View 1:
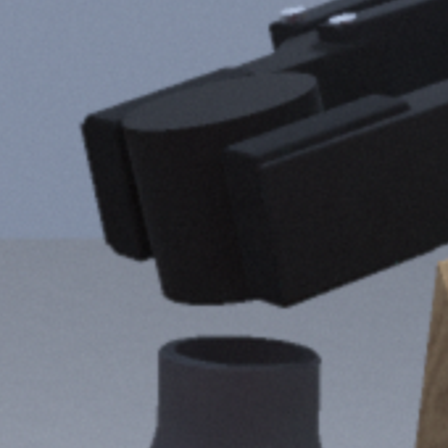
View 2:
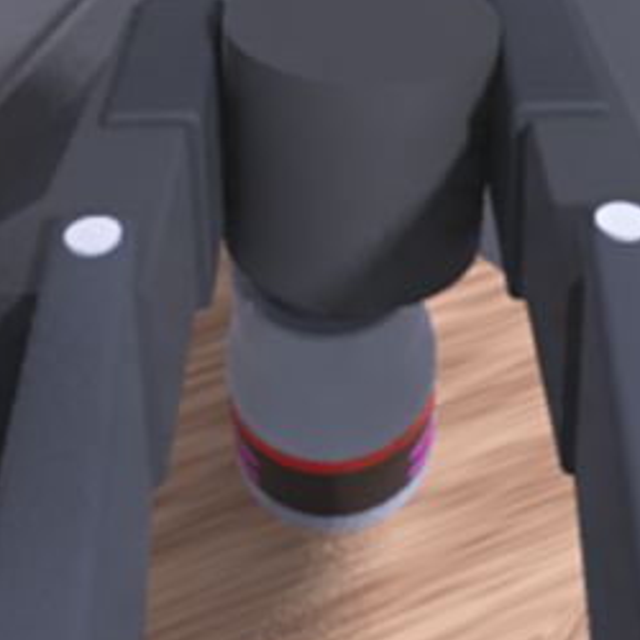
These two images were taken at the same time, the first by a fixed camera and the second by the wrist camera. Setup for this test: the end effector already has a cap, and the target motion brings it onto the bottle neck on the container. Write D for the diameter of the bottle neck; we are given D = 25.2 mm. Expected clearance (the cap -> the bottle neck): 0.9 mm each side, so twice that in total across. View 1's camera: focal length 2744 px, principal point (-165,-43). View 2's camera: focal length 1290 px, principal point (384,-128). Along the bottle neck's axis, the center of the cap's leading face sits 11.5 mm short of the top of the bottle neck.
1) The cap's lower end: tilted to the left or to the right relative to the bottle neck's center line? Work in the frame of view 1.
Right
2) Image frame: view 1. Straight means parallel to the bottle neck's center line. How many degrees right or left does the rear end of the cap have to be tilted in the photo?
14° right.
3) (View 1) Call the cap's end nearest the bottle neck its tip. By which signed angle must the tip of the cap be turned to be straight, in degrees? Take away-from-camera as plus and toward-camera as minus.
-5°
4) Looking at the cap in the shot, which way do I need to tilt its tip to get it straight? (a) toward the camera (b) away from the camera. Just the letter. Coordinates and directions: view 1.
a
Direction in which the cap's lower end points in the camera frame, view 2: [-0.05, 0.94, 0.35]
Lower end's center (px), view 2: (352,228)
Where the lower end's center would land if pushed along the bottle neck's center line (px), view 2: (353,288)
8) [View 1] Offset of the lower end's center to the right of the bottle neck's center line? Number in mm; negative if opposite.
2.7
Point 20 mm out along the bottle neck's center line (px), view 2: (322,145)
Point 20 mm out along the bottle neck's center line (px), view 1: (242,225)
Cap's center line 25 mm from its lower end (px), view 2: (360,43)
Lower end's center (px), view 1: (258,273)
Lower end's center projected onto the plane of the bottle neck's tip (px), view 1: (256,344)
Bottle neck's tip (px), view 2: (327,253)
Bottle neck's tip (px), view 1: (239,351)
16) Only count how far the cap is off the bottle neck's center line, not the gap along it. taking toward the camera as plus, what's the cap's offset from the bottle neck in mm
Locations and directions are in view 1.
-5.8 mm
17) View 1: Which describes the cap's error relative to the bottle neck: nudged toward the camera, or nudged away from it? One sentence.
It's nudged away from the camera.
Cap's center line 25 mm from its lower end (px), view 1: (223,122)
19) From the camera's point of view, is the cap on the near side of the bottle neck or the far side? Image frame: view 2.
The near side.
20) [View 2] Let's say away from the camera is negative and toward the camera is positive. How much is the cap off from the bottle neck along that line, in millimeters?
+5.5 mm
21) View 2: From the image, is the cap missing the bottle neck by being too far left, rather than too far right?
No
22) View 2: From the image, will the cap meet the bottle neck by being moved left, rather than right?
Yes
